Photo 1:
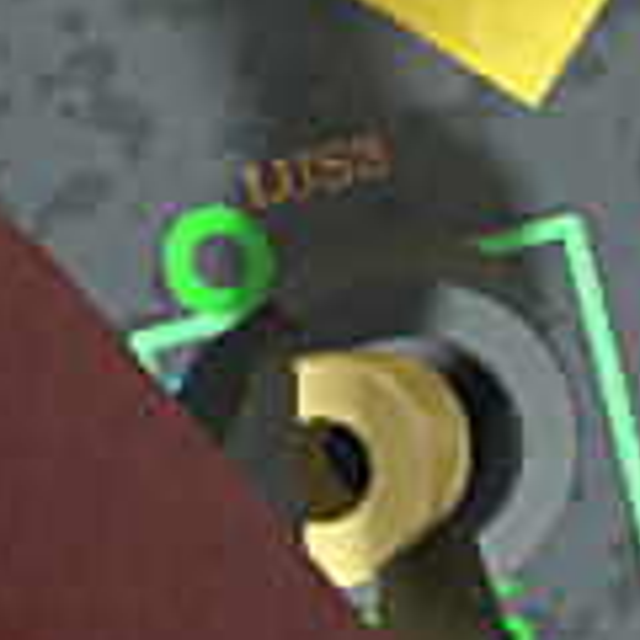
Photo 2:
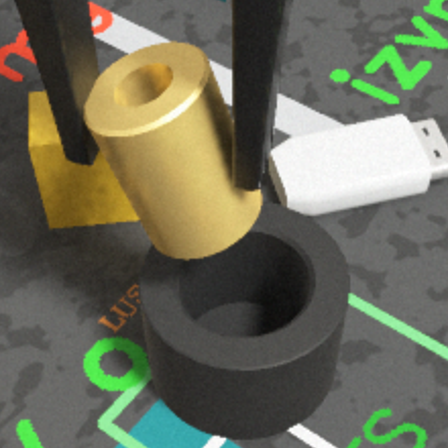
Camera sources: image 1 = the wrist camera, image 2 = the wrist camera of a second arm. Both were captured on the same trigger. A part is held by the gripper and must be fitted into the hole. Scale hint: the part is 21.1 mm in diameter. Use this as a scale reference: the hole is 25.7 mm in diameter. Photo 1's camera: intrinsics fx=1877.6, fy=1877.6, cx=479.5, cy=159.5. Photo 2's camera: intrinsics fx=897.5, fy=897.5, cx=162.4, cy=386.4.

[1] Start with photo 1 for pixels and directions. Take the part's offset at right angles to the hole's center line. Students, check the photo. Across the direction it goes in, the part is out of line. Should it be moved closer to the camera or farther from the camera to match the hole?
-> Farther

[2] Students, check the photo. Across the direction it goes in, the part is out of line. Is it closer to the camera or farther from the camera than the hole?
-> Closer

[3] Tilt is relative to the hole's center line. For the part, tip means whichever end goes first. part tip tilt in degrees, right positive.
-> 9

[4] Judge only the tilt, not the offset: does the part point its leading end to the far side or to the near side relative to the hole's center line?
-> Far side

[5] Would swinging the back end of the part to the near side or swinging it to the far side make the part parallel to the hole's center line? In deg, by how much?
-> 16 degrees to the far side
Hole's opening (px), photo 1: [406, 447]
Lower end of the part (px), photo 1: [371, 449]
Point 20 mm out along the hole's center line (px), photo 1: [415, 509]
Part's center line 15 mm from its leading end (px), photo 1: [345, 460]
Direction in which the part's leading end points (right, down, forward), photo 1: [0.11, 0.08, 0.99]
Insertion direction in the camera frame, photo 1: [-0.08, -0.17, 0.98]
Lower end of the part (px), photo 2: [204, 213]
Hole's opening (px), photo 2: [243, 279]
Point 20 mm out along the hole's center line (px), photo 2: [244, 208]
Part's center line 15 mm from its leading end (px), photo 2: [174, 150]
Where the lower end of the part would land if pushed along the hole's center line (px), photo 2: [206, 272]
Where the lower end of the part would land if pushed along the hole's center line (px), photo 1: [367, 401]
